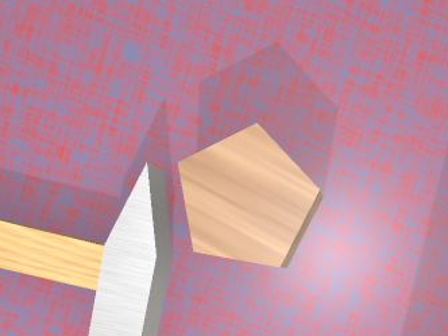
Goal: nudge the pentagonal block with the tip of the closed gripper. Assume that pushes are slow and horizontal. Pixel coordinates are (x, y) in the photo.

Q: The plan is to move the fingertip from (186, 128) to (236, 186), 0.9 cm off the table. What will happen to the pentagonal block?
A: It slides along with almost no turn.
